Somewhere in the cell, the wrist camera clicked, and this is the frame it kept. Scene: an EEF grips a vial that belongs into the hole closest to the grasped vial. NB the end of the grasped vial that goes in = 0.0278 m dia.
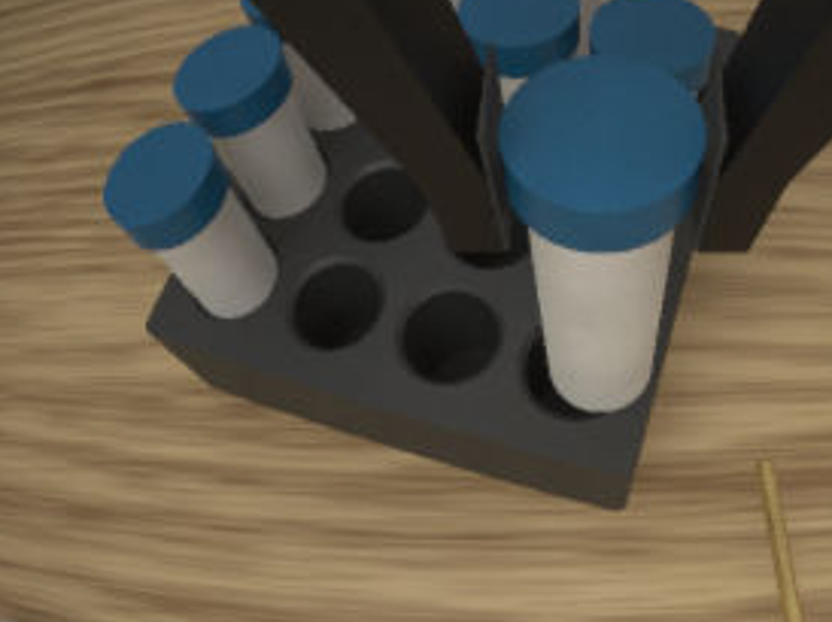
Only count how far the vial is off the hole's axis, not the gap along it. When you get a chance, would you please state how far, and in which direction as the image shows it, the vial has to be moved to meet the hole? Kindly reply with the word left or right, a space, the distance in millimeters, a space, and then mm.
left 6.5 mm
